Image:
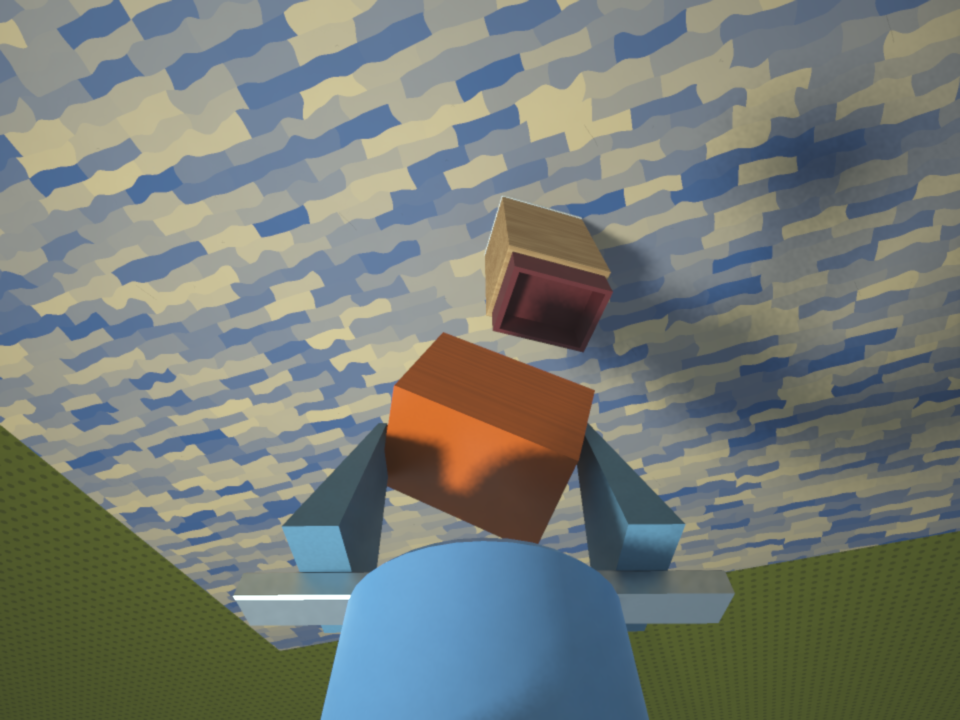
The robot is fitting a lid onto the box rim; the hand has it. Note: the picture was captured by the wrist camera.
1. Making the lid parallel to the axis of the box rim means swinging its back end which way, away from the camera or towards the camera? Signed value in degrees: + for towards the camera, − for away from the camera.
-8

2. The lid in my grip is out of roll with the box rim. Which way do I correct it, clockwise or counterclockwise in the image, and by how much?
Clockwise, by 3°.

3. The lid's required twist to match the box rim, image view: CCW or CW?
CW

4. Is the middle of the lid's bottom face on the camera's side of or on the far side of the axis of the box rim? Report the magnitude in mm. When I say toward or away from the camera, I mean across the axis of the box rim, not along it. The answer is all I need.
6.6 mm to the camera's side

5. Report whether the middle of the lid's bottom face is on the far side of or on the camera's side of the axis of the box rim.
camera's side

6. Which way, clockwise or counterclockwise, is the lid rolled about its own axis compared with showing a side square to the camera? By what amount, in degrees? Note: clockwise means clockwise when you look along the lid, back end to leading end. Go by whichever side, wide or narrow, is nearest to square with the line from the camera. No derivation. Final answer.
7 deg counterclockwise

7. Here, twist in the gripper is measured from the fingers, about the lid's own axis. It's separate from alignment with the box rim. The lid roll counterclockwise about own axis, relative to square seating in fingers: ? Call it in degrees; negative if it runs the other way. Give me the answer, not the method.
-14

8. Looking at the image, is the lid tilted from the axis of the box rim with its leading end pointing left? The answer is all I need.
no

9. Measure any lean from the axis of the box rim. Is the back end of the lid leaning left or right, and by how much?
Left, 18°
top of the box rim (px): (551, 311)
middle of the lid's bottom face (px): (502, 406)
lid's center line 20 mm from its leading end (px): (483, 442)
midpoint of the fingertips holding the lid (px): (482, 434)
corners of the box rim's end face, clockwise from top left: (514, 266), (613, 291), (583, 352), (492, 331)
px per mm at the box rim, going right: 2.2
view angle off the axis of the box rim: 30 deg
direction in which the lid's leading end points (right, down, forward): [0.32, -0.47, 0.82]
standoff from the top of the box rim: 68.8 mm
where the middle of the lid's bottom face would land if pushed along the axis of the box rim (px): (496, 308)
